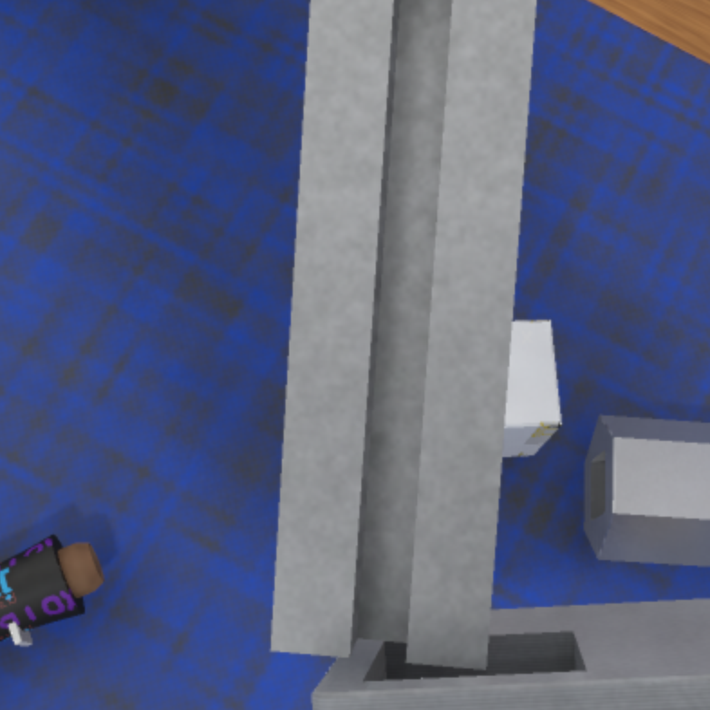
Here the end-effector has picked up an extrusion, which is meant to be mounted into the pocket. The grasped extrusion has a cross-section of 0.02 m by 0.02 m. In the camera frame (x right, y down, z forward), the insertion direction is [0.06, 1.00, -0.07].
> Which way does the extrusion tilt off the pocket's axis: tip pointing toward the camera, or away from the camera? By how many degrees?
8° away
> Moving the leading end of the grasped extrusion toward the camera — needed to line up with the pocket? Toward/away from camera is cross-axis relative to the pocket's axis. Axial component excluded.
yes
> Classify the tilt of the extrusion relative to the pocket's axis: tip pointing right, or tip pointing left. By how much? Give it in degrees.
7° left
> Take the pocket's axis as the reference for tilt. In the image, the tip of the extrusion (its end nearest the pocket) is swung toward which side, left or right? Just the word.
left
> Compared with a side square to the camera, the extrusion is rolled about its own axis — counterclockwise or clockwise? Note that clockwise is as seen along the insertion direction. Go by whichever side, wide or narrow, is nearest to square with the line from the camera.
clockwise
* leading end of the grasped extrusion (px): x=388, y=626
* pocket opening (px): x=476, y=654
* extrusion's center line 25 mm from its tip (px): x=405, y=380
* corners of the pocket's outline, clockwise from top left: x=384, y=640, x=573, y=631, x=586, y=670, x=362, y=681
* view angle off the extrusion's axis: 72°
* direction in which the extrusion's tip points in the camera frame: [-0.07, 0.99, 0.07]
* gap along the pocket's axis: 2.9 mm
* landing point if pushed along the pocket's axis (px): x=389, y=655
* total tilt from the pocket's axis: 11°
